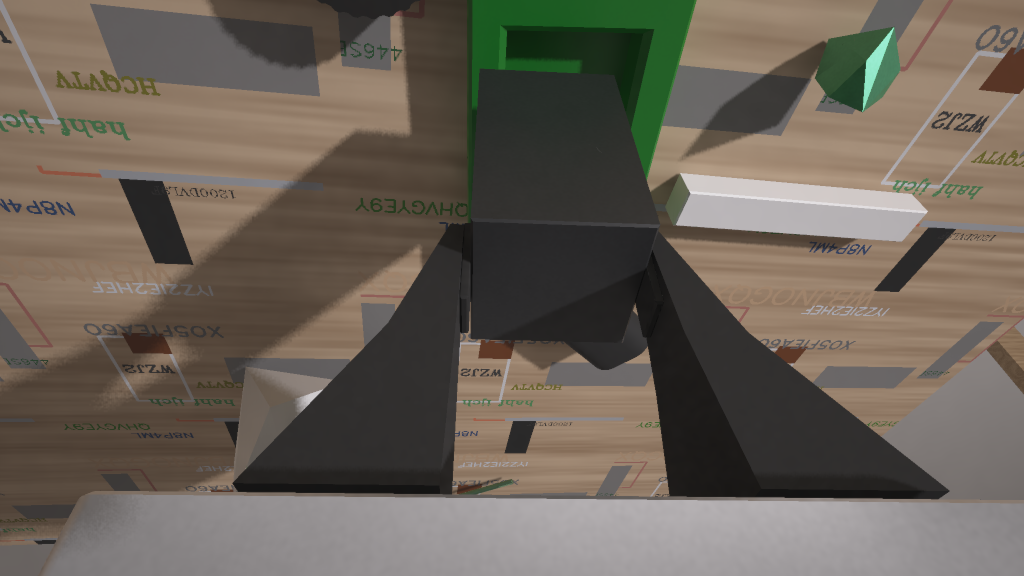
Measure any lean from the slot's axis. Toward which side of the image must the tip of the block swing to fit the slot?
Left
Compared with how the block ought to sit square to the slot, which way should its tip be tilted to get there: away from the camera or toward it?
Toward it
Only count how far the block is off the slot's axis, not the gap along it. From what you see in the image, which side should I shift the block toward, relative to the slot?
The right
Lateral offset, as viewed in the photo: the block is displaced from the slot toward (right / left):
Left
